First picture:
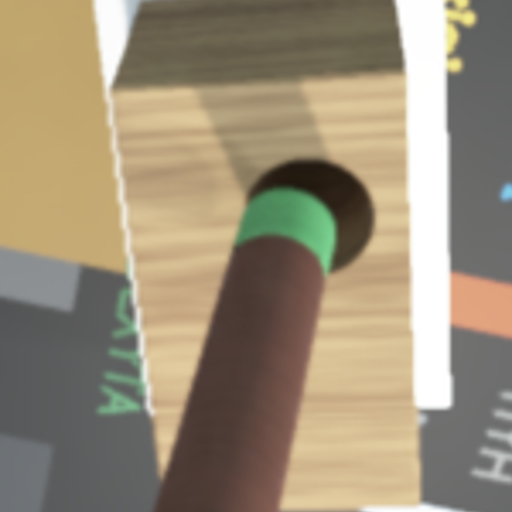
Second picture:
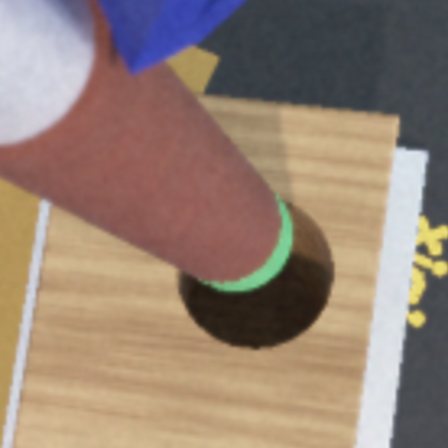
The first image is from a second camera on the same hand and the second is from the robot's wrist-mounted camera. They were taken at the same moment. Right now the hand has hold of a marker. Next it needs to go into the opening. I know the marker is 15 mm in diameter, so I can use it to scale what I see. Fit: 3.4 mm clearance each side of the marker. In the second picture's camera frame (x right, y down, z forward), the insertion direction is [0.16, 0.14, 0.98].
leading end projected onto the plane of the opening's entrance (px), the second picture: (236, 248)
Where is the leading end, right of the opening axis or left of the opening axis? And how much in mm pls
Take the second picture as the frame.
left, 2.4 mm
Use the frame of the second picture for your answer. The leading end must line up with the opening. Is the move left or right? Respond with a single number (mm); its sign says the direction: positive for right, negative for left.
+2.4
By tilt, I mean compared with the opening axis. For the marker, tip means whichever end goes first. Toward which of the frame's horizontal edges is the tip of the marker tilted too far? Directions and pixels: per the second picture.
Toward the top edge
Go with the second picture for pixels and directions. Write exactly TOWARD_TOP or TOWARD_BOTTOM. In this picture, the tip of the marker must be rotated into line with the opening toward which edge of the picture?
TOWARD_BOTTOM
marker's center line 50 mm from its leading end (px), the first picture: (233, 443)
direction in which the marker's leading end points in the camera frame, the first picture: [0.22, -0.58, 0.79]
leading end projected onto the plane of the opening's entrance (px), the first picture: (289, 203)
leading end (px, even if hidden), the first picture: (288, 225)
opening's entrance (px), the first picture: (308, 218)
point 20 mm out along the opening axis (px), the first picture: (307, 278)
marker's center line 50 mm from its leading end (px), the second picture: (167, 180)
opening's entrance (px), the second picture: (254, 271)
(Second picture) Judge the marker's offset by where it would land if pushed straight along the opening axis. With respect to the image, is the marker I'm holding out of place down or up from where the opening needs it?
up
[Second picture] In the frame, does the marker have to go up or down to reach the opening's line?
It has to go down in the frame.
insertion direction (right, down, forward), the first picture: [0.10, -0.47, 0.88]
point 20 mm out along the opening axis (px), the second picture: (257, 240)
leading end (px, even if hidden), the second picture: (236, 235)
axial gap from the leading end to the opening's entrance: 7.9 mm
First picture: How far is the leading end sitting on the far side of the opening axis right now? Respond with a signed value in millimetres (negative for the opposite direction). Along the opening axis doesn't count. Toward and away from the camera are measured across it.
-2.7
